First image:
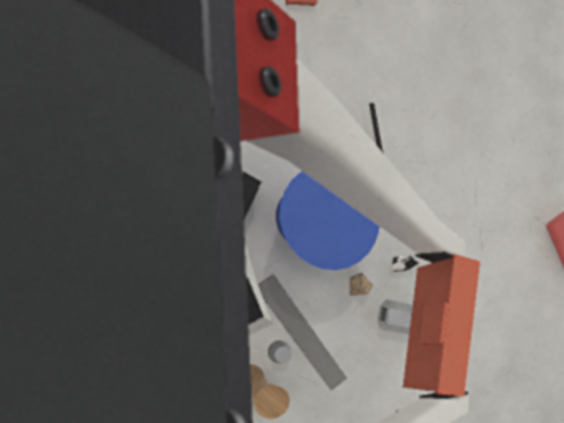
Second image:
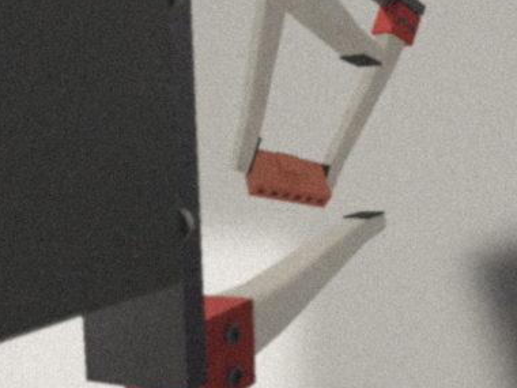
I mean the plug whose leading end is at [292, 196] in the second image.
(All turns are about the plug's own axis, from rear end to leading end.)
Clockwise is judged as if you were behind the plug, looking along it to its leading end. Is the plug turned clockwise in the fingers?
Yes

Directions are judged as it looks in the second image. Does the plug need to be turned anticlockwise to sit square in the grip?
No

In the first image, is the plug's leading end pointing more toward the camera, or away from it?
Away

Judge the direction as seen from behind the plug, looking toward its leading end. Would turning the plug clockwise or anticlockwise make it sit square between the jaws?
Anticlockwise

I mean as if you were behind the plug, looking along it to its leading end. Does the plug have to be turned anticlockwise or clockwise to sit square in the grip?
Anticlockwise
